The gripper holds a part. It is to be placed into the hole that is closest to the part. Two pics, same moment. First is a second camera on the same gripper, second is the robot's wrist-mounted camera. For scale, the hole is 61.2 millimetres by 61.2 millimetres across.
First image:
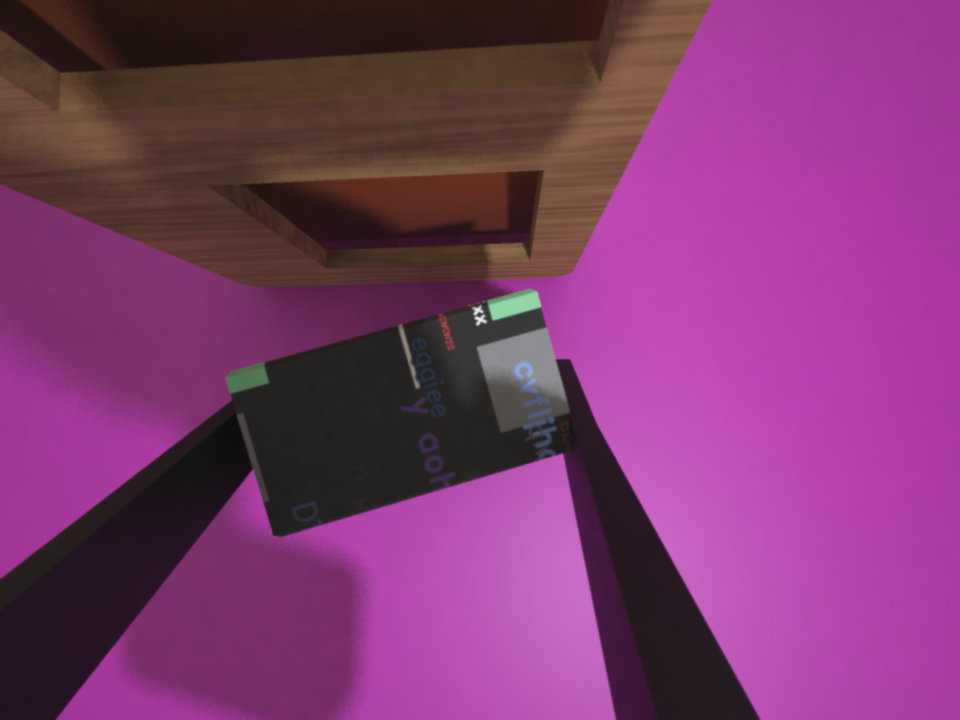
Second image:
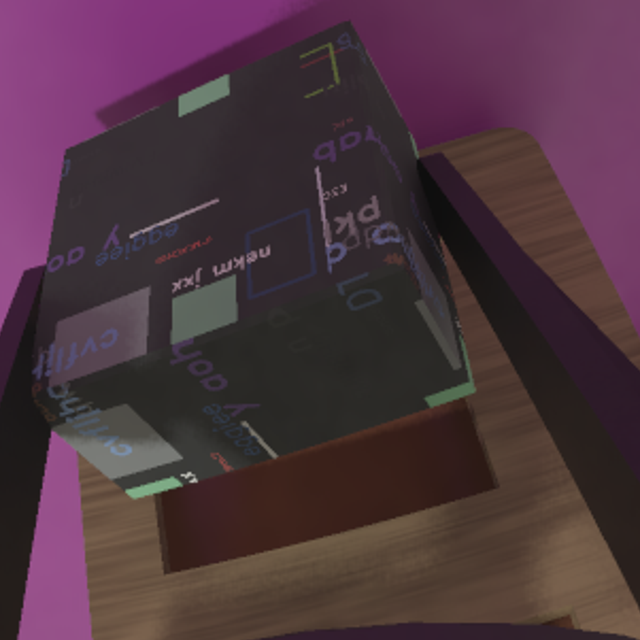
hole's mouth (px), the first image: (406, 232)
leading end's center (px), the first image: (398, 333)
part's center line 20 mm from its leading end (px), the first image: (421, 414)
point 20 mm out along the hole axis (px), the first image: (407, 315)
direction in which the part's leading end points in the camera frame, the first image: [-0.27, -0.96, -0.04]
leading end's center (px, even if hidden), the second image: (287, 313)
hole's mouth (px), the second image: (298, 392)
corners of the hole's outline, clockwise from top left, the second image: (131, 310), (408, 232), (500, 487), (163, 575)
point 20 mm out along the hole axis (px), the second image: (278, 335)
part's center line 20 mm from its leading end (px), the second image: (232, 241)
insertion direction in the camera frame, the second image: [0.27, 0.66, 0.70]
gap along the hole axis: 24.1 mm
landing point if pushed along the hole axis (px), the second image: (310, 384)
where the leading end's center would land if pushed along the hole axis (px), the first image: (397, 234)
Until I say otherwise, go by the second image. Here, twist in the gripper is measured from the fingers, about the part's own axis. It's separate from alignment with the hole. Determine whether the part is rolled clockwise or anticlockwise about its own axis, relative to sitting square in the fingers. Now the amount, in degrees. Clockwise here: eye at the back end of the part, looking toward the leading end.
7° clockwise
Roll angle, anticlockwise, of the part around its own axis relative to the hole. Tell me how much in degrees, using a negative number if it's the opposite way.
-6
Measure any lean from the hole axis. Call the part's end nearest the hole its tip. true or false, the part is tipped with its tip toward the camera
true
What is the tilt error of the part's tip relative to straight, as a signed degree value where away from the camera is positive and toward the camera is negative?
-8°
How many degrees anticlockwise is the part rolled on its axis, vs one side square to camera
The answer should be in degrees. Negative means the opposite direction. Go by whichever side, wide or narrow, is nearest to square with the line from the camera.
-24
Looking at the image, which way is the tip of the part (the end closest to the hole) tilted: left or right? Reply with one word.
right
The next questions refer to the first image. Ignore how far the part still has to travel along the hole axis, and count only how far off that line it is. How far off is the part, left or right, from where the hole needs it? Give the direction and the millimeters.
2.3 mm left
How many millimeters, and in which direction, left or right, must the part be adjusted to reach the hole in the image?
2.3 mm, right
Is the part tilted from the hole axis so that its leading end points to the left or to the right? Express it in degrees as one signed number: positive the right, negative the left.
-15
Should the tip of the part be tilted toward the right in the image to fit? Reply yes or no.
yes
